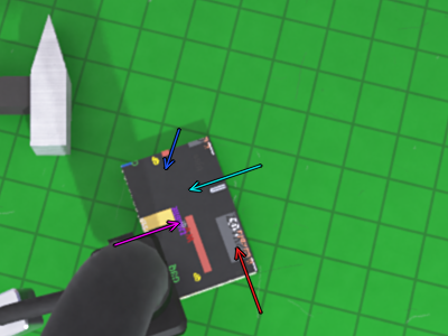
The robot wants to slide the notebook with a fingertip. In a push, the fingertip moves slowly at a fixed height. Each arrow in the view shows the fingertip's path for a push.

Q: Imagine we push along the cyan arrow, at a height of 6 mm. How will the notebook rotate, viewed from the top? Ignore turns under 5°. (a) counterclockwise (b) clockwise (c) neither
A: a
